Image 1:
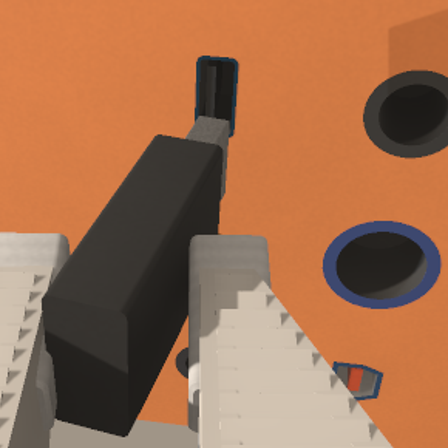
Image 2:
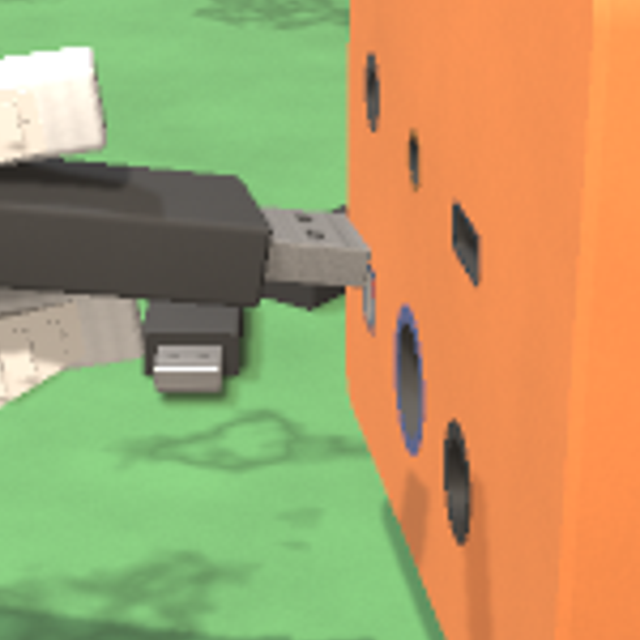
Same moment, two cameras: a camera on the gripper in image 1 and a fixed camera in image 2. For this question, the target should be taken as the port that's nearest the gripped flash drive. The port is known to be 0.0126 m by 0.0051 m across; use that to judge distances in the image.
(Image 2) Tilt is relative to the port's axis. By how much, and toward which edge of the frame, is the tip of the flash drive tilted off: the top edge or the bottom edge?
8° toward the bottom edge
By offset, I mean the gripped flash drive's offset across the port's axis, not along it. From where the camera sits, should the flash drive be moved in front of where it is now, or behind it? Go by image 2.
in front
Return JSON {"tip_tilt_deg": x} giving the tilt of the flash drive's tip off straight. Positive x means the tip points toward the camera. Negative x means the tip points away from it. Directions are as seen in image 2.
{"tip_tilt_deg": -7}
